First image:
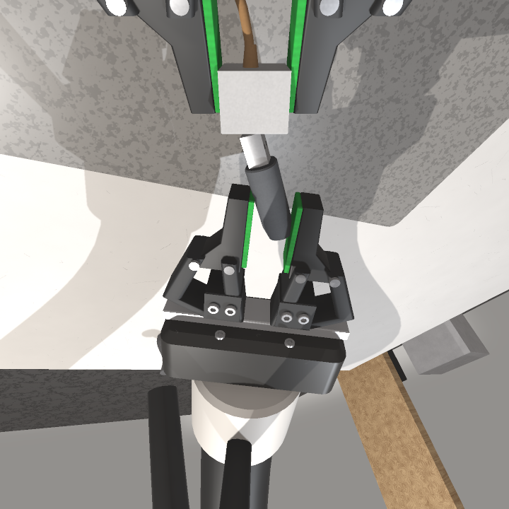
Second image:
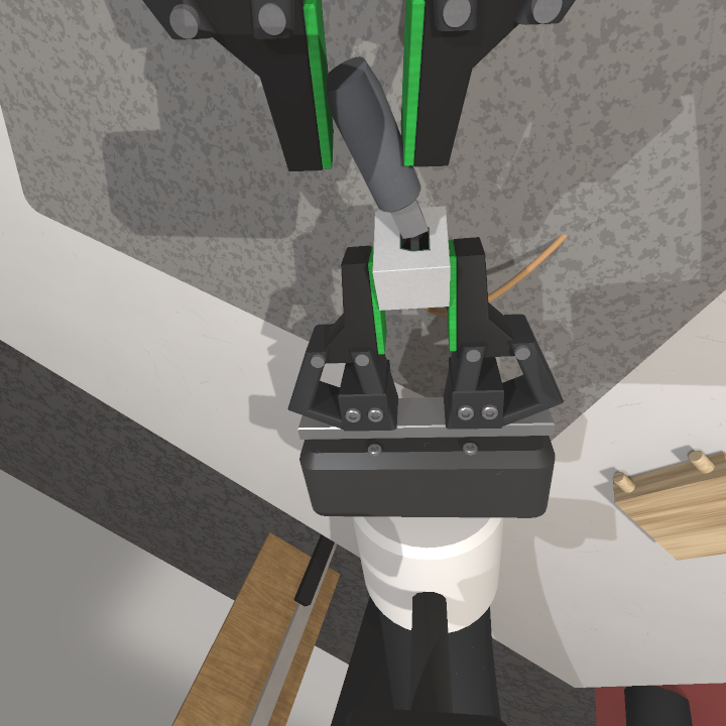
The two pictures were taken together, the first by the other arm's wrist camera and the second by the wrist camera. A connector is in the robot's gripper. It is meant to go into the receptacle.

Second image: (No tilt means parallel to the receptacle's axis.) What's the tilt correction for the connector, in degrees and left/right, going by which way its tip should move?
16° left
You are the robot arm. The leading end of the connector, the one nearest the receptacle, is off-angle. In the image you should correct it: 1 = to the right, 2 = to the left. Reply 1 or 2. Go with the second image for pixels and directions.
2
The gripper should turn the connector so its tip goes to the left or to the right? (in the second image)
So the tip goes to the left.
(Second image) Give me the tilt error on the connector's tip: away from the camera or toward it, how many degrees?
Toward the camera, 2°
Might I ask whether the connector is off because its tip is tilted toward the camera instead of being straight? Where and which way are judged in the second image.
Yes
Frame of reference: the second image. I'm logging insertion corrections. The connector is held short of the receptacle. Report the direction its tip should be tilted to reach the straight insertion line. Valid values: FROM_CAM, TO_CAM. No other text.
FROM_CAM
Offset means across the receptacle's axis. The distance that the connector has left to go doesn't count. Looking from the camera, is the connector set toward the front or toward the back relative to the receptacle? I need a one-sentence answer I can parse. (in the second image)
It is set toward the back.
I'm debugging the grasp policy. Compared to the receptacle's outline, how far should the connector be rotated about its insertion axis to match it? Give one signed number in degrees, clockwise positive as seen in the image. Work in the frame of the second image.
11°
